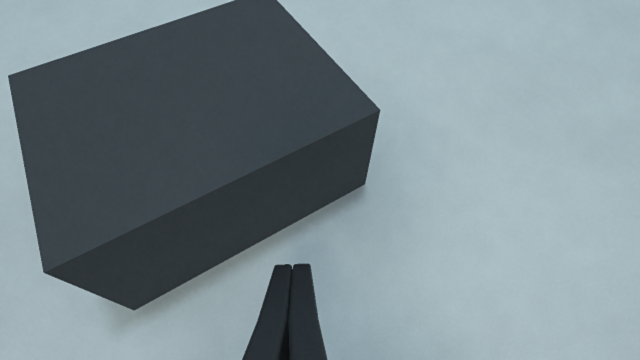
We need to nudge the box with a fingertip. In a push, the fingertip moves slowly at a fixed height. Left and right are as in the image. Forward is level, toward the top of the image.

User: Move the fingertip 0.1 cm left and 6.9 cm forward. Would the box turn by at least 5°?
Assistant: Yes
